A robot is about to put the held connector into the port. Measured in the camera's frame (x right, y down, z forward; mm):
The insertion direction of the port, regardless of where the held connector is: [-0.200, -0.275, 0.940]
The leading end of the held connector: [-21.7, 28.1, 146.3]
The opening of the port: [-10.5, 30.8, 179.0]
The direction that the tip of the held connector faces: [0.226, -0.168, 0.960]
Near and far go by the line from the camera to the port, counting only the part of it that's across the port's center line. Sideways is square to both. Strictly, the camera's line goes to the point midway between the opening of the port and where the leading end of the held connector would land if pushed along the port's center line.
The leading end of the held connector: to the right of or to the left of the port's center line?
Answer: Left
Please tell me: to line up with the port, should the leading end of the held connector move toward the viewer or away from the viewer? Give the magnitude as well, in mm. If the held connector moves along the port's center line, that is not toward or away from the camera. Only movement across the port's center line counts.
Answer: 15 mm away
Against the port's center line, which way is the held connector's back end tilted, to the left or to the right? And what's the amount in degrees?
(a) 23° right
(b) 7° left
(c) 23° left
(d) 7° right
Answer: c
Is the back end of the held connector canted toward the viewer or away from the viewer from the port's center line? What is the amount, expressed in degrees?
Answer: 11° toward
